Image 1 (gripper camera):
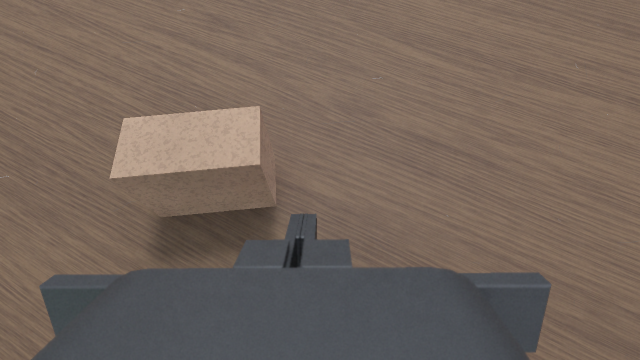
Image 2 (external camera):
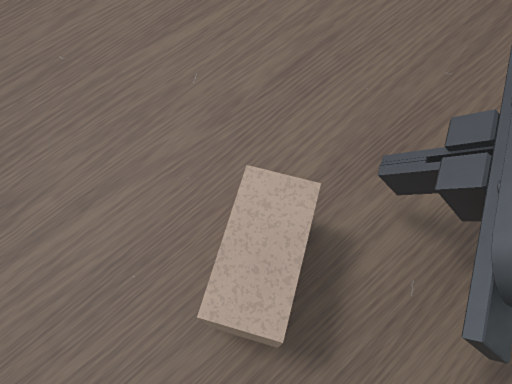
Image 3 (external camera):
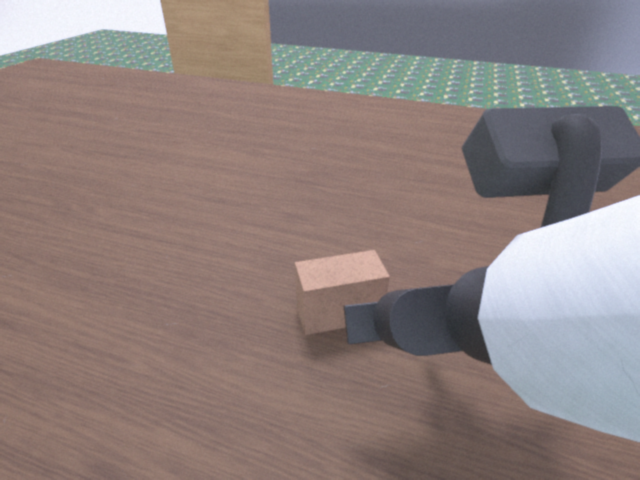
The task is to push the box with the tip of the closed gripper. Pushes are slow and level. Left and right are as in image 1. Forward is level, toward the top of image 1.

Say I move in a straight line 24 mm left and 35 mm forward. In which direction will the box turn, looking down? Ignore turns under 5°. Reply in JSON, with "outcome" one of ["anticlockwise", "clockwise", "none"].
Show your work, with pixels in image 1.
The push goes from (304, 231) to (253, 159).
In image 1, it goes mostly up.
The center of mass is at (206, 165). Projected to the push's height, it's at (197, 152).
The push's line passes right of the center of mass.
Pushing up, right of the center of mass, turns it counterclockwise.
Answer: {"outcome": "anticlockwise"}
